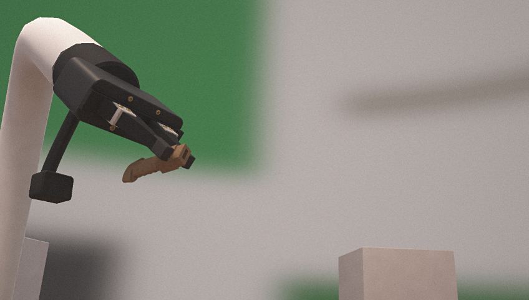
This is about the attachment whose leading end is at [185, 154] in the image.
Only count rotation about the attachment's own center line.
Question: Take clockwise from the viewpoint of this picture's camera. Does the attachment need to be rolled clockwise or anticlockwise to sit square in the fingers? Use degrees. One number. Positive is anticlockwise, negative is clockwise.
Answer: 30
